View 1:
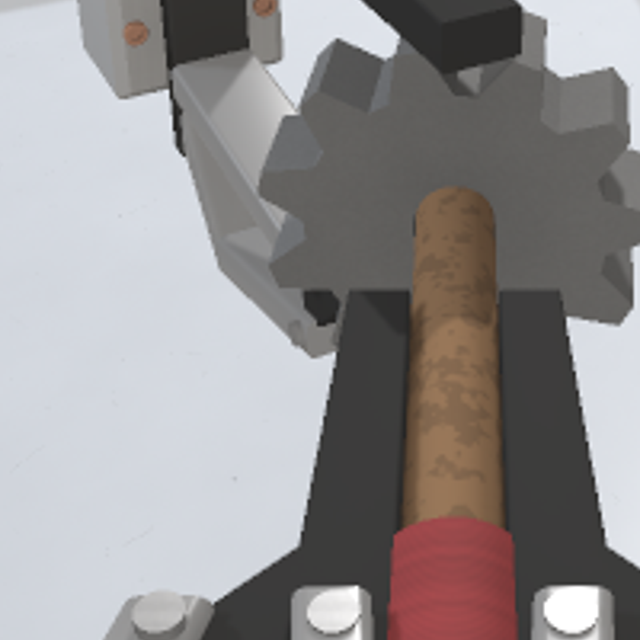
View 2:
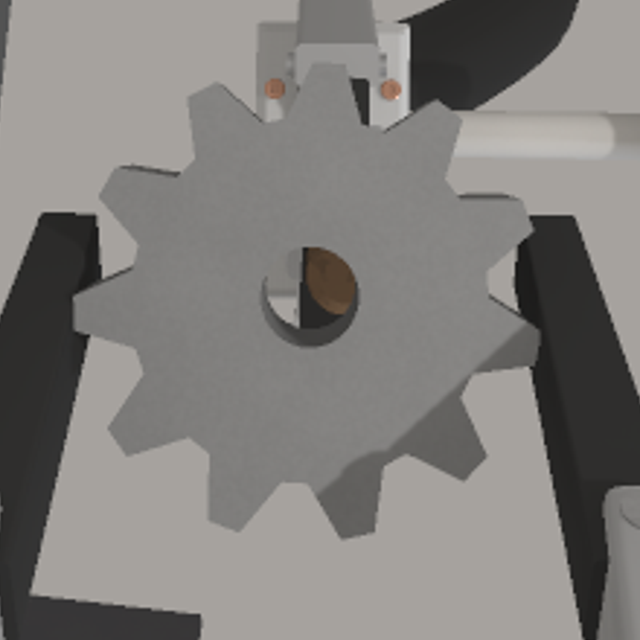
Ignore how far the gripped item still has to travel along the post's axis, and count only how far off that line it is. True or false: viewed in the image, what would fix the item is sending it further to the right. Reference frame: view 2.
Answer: True
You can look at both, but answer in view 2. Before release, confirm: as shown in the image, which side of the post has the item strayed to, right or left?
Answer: Left
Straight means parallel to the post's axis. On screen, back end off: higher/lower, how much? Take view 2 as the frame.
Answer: Higher, 5.2°
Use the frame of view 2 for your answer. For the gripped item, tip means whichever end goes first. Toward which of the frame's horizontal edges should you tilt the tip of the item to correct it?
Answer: Toward the top edge
